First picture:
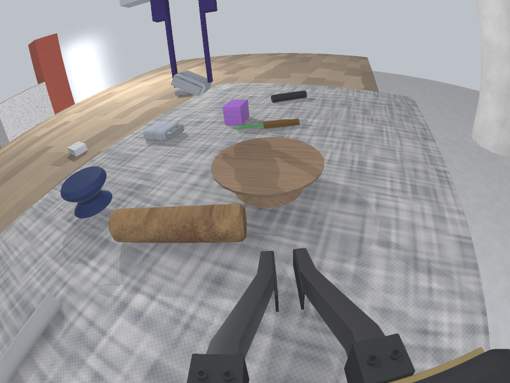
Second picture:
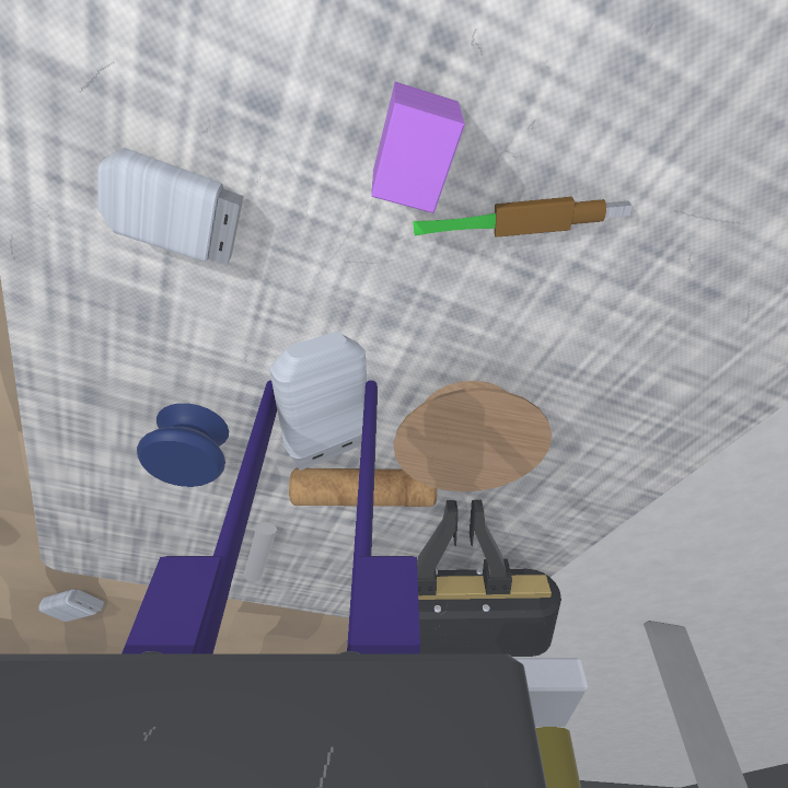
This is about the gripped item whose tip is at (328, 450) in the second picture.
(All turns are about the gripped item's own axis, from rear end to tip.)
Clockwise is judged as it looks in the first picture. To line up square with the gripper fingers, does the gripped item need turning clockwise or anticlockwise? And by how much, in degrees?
Anticlockwise, 31 degrees
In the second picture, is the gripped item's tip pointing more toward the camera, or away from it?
Away
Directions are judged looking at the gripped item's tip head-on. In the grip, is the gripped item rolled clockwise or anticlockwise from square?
Clockwise
